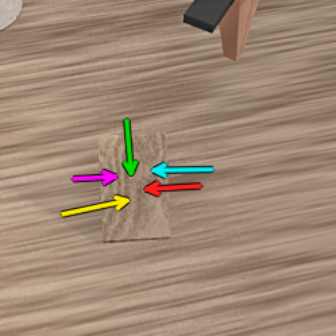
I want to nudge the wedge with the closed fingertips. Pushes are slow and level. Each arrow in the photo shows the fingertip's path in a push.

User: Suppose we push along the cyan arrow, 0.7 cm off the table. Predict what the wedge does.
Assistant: It slides, and turns counterclockwise by about 15° (seen from above).
